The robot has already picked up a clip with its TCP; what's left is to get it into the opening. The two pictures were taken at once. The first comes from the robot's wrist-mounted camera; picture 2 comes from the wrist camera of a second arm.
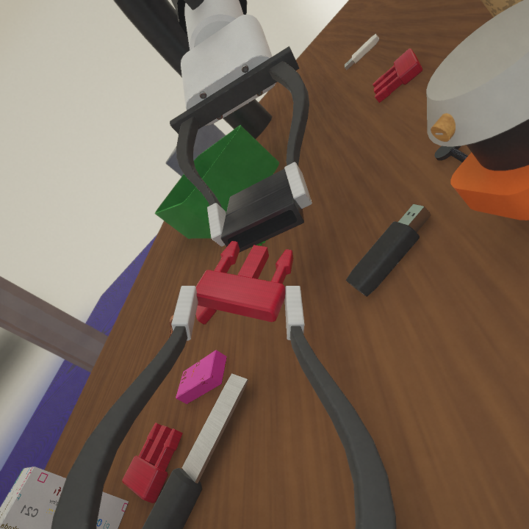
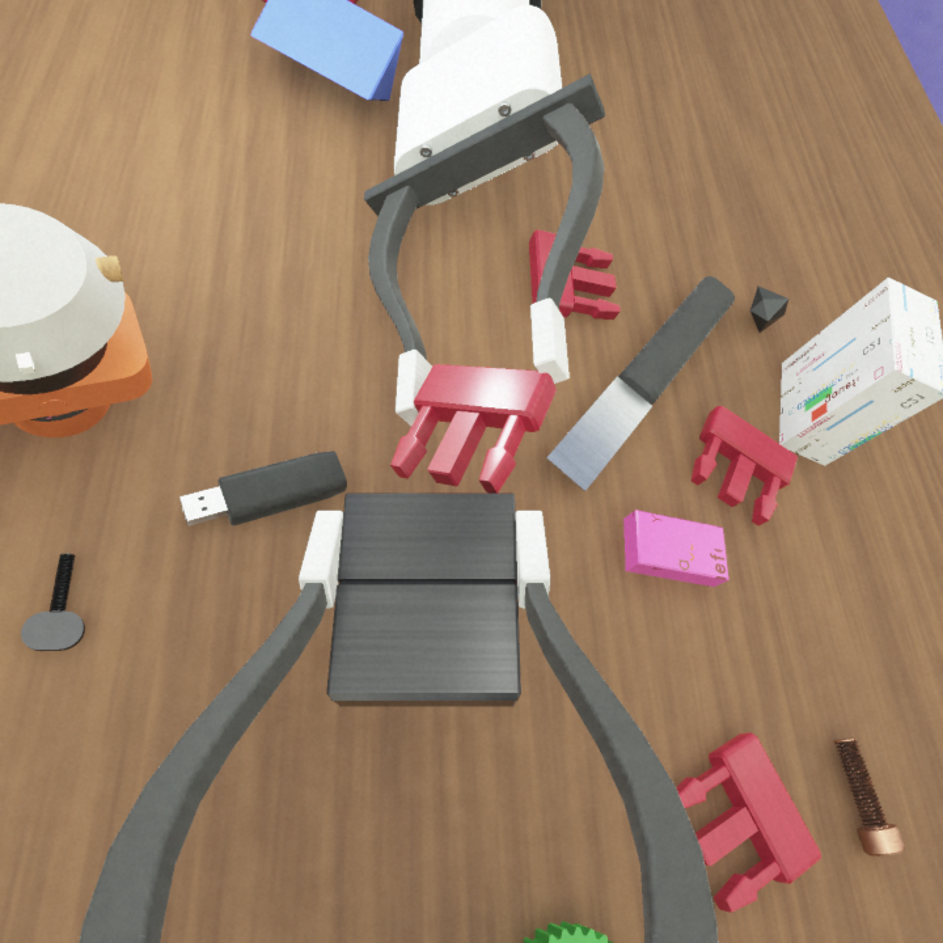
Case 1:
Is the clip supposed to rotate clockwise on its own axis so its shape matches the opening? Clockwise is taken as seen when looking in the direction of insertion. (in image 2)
no
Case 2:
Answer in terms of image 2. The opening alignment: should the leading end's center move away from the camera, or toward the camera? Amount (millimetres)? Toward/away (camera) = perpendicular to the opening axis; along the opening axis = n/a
toward, 5.1 mm
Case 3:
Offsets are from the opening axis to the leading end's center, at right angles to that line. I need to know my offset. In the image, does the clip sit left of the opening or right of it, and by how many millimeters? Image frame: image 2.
Right of it, 2.8 mm
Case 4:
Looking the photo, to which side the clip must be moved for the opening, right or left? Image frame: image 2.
Left
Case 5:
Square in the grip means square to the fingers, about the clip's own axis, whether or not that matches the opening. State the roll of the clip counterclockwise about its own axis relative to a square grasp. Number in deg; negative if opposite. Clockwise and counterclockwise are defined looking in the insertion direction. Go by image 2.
8.9
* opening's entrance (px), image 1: (261, 230)
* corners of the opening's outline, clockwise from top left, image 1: (226, 239), (291, 208), (298, 221), (234, 250)
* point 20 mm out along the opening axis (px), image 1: (260, 252)
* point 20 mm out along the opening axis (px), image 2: (433, 437)
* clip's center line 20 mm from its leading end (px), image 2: (469, 423)
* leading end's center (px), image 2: (442, 479)
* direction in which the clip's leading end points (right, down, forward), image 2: [-0.39, 0.81, -0.43]
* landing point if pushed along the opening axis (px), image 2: (441, 510)
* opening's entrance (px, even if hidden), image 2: (431, 502)
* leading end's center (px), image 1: (261, 249)
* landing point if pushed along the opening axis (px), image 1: (262, 240)
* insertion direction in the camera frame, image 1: [0.02, -0.59, 0.81]
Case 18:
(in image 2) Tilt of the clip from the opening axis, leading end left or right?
left
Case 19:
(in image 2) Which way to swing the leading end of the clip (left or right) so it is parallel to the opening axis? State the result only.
right
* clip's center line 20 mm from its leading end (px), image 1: (247, 278)
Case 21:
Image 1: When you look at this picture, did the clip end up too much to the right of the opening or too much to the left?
right
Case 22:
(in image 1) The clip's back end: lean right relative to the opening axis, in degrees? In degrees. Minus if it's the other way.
-18.3
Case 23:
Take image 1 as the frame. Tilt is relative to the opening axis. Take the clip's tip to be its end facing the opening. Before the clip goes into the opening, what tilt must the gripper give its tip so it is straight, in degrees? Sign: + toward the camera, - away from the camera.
-13.8°
